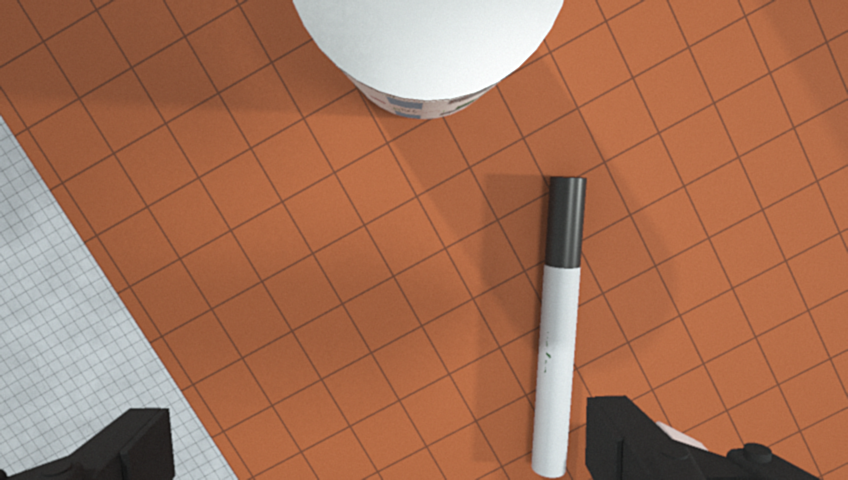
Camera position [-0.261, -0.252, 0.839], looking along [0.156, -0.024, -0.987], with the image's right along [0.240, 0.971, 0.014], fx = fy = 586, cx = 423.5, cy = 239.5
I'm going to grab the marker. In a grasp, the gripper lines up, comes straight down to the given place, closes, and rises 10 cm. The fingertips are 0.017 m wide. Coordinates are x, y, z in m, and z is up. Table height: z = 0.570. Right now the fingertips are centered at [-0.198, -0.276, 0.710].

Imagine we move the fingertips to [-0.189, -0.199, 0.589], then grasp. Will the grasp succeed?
No

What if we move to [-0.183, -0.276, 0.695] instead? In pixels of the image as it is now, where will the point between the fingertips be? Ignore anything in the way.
[397, 460]

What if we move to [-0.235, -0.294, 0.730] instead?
[232, 331]

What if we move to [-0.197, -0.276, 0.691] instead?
[385, 405]

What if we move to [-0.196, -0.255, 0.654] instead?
[453, 344]

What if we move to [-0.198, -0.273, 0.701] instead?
[393, 415]

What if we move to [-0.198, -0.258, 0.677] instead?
[447, 366]

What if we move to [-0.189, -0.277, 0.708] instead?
[387, 464]
